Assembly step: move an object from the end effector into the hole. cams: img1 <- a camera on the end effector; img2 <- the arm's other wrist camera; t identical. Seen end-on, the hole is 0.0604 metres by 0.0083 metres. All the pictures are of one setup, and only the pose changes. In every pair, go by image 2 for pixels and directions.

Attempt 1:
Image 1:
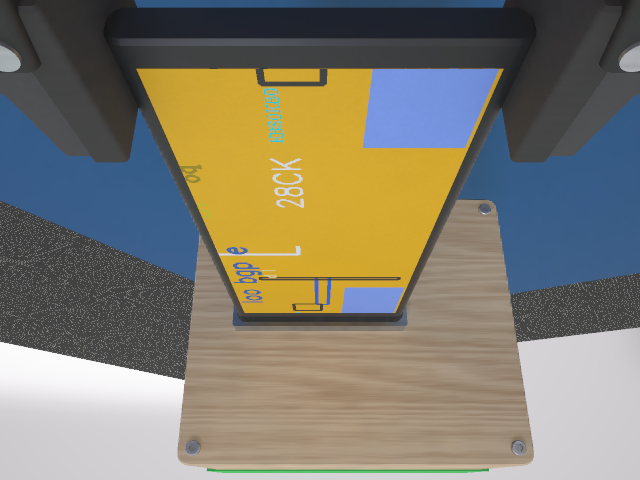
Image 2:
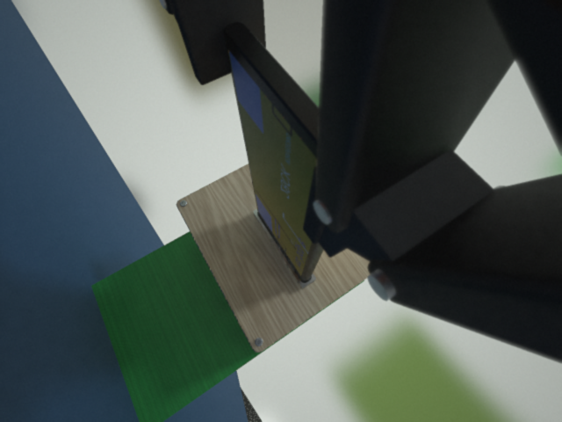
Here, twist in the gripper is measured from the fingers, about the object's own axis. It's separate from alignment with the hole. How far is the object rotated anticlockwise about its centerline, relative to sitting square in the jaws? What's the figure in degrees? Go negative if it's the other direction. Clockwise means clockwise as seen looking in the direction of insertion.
0
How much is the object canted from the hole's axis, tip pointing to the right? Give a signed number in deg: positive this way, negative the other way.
0
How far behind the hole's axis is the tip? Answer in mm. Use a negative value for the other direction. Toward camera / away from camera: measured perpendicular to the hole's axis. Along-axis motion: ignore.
0.0
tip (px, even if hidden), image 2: (283, 241)

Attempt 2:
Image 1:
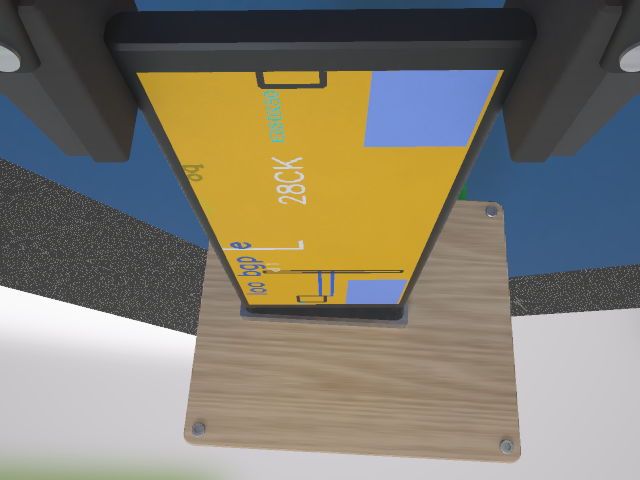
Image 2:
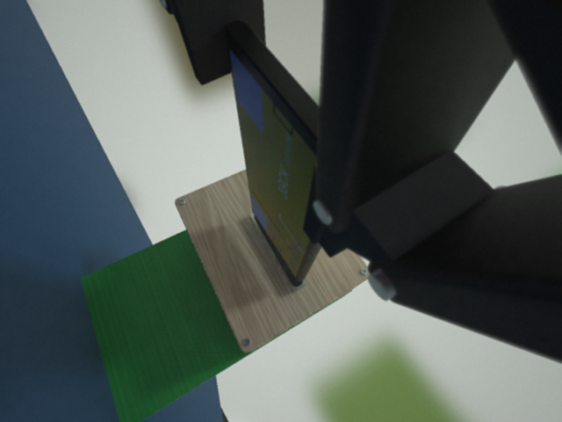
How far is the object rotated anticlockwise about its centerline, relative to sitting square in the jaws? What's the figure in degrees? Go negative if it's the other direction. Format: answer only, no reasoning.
0
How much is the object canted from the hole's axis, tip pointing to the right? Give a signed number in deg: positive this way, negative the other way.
1
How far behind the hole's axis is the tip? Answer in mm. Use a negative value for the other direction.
-0.2
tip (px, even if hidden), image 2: (277, 242)

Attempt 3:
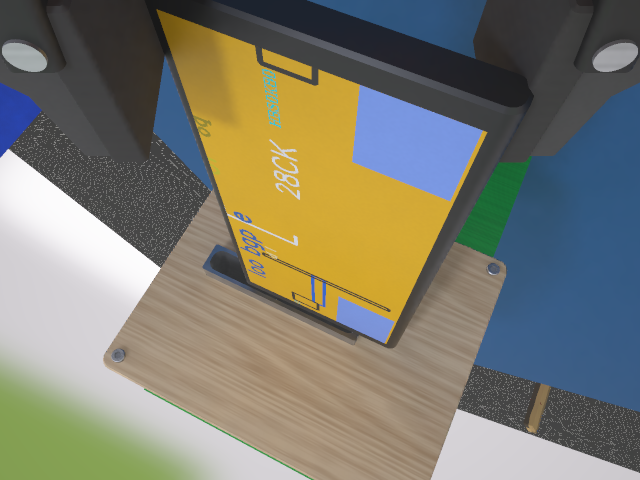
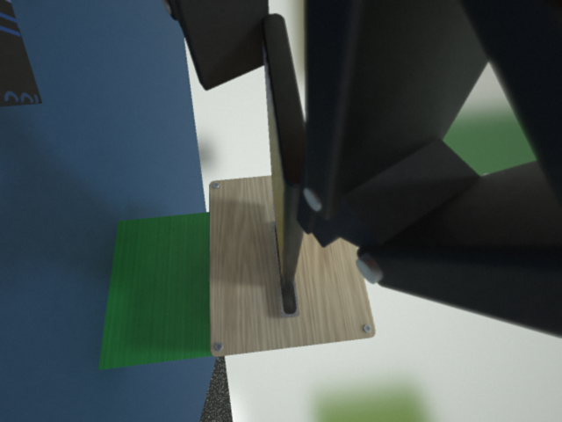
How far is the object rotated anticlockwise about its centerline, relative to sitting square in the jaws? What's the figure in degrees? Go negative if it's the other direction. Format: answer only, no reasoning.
-26
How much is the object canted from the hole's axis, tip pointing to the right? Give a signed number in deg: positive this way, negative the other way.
0
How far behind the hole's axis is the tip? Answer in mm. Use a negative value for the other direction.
15.6
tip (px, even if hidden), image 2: (282, 240)

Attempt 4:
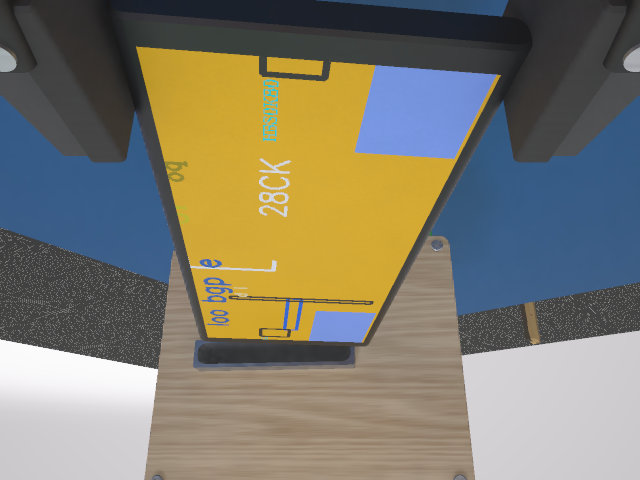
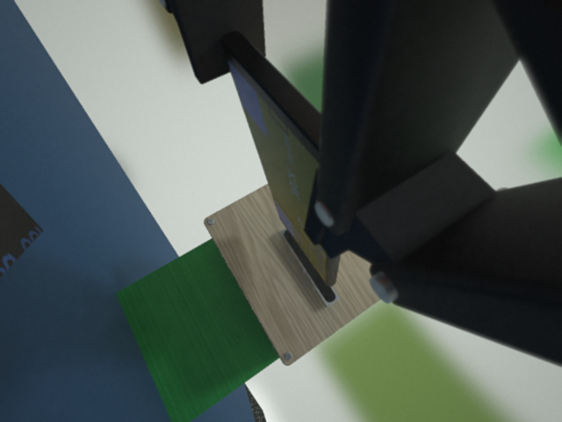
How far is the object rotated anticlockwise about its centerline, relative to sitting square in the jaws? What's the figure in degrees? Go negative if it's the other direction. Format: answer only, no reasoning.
0
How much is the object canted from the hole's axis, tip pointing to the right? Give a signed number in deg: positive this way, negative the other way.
10
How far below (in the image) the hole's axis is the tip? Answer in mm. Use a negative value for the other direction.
-7.4
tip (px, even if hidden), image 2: (306, 247)
